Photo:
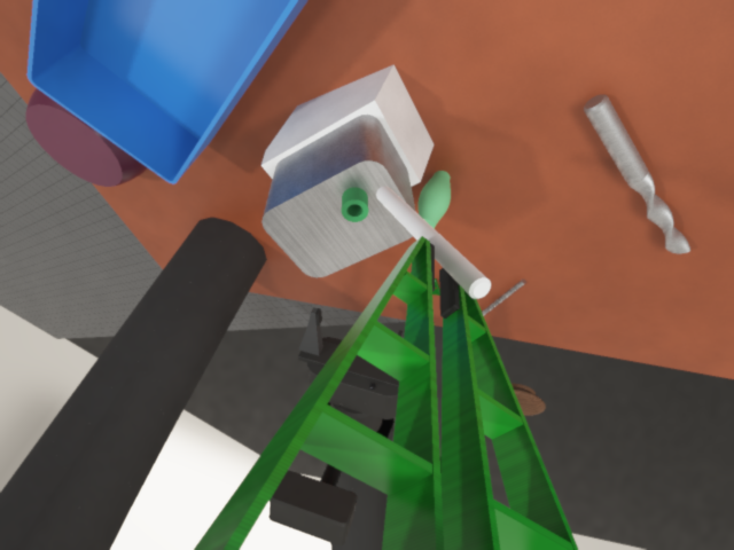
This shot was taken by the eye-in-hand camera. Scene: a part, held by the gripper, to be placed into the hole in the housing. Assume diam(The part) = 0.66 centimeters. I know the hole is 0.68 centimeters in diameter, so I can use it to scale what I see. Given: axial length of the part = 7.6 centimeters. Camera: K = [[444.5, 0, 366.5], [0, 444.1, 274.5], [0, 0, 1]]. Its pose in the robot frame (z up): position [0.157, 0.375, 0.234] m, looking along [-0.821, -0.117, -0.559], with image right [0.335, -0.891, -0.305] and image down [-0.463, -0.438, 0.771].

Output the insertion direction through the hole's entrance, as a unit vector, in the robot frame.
[-0.30, 0.23, -0.93]
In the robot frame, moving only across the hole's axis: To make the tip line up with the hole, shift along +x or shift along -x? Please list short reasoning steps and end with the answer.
Move right ≈ -12.5 mm, along [0.37, -0.87, -0.34]
Move to the far side ≈ 16.9 mm, along [-0.88, -0.44, 0.17]
x: -12.5 × 0.37 + 16.9 × -0.88 = -19.5 mm
Final answer: -x
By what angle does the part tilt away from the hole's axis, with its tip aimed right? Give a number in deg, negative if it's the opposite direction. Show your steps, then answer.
Tip at (383, 193)
50 mm back along its center line: (438, 247)
If it were straight, that would be at (391, 276)
The difference has a component of 47.6 px right
At about 3.13 px/mm, that's 47.6 / 3.13 = 15.2 mm
Its rear end leans asin(15.2 / 50) = 18° that way, so its tip points left
Final answer: -18
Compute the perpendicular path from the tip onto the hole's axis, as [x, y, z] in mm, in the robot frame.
[-19.5, 3.4, 7.1]
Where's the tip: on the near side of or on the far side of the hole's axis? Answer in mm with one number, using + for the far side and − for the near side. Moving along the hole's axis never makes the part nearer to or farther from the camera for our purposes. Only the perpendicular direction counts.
-16.9
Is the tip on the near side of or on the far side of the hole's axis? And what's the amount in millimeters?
16.9 mm to the near side
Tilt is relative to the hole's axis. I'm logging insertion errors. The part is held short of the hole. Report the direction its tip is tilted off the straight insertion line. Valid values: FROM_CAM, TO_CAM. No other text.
FROM_CAM
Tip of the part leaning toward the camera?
No
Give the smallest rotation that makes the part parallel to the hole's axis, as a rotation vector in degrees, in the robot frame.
[-12, -17, 0]
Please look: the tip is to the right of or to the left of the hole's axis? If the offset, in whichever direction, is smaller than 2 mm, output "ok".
Right
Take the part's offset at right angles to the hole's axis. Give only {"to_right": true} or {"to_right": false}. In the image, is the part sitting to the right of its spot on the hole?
{"to_right": true}
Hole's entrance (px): (354, 211)
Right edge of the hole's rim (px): (362, 210)
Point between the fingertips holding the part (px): (436, 257)
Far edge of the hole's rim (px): (355, 217)
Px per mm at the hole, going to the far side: 1.8
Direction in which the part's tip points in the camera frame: [-0.32, -0.49, 0.81]
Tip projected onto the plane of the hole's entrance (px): (381, 176)
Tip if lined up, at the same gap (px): (355, 227)
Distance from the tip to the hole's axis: 21.1 mm
